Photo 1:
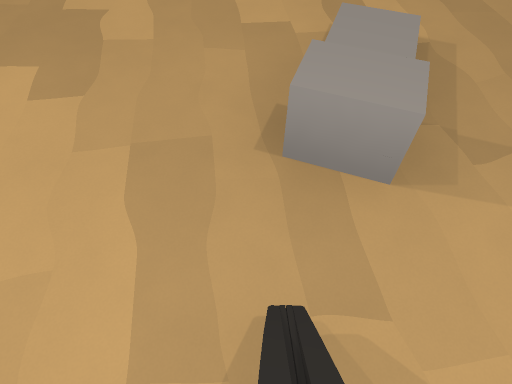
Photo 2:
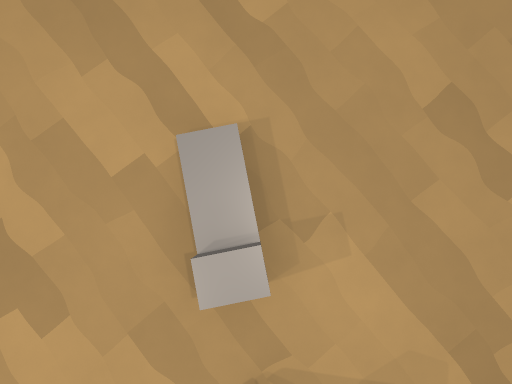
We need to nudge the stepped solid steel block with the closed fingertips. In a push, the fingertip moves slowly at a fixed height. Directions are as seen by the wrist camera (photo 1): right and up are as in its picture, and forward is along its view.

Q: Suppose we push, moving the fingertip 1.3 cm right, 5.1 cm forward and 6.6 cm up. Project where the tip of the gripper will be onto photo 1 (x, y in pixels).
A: (305, 118)

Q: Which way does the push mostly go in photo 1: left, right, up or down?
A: up

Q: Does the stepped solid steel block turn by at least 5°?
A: Yes.
